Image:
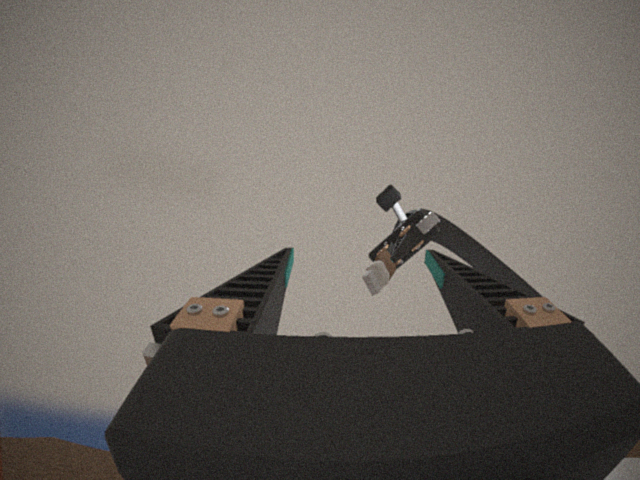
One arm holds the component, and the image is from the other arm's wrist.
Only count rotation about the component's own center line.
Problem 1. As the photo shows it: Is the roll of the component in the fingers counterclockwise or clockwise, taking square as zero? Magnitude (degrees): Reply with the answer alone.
clockwise, 14°
